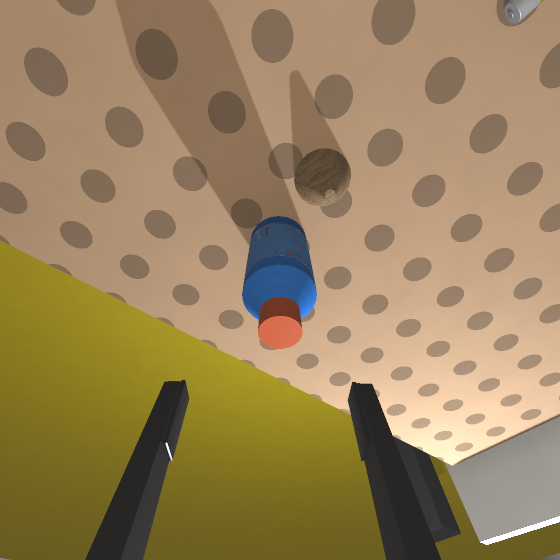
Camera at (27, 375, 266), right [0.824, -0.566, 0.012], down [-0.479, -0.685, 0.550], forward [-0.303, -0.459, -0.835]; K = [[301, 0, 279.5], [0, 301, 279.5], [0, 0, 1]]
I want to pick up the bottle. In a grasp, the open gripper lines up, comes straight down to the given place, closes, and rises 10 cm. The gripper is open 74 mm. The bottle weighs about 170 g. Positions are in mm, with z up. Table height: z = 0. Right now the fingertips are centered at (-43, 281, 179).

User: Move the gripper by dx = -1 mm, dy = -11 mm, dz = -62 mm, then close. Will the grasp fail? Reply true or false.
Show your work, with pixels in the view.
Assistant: Open fingertips: (222, 317) and (336, 318)
Their height above the table: 117 mm
Way in: clear.
The fingers overlap it by 10 mm from their tips.
Width at the pads: 27 mm
Once gripped, the pads press on it head-on.
Weight: about 170 g
Center of mass: (279, 271), 4 mm horizontally from the middle of where it's gripped
The pads can hold that.
Answer: false

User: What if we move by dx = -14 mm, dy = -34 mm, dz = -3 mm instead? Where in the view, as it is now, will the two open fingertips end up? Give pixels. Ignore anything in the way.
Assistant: (214, 427) and (353, 428)

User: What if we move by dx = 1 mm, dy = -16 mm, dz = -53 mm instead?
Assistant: (227, 330) and (345, 331)
